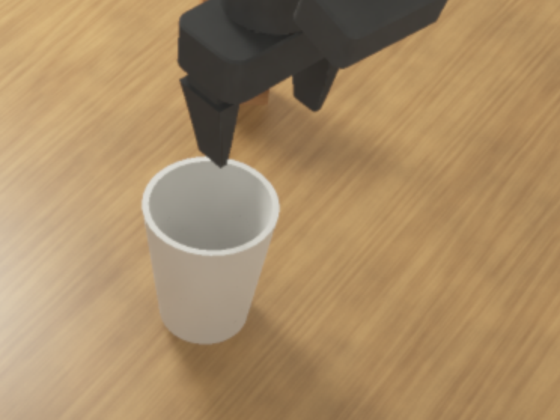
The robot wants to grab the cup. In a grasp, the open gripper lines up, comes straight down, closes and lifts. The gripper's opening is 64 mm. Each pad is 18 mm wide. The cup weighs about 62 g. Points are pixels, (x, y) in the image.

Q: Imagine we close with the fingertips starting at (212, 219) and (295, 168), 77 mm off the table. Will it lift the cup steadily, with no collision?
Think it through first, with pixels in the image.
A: Way in: clear.
The fingers overlap it by 13 mm from their tips.
Width at the pads: 6 mm
Once gripped, the pads press on it about 5° from head-on.
Weight: about 62 g
Center of mass: (206, 262), 35 mm horizontally from the middle of where it's gripped
The pads can hold that.
Answer: Yes.
